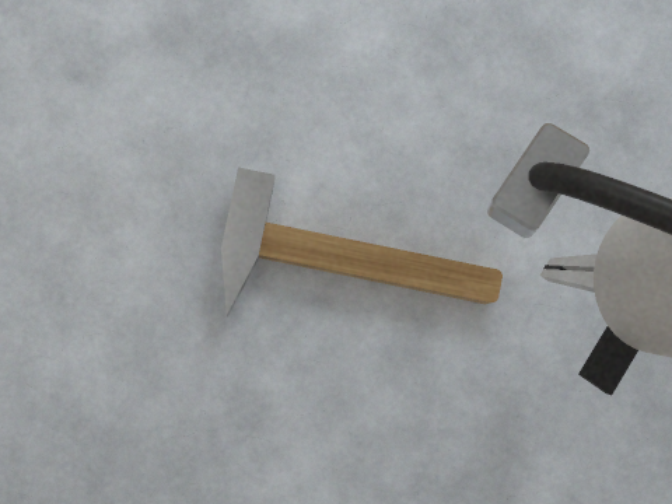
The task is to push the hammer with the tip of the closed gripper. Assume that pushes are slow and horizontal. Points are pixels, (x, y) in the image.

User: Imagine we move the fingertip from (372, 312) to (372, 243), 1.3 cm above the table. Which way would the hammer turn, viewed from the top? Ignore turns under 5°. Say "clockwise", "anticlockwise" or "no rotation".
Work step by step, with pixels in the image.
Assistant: In the image, it goes mostly up.
The center of mass is at (258, 234).
The push's line passes right of the center of mass.
Pushing up, right of the center of mass, turns it counterclockwise.
Answer: anticlockwise
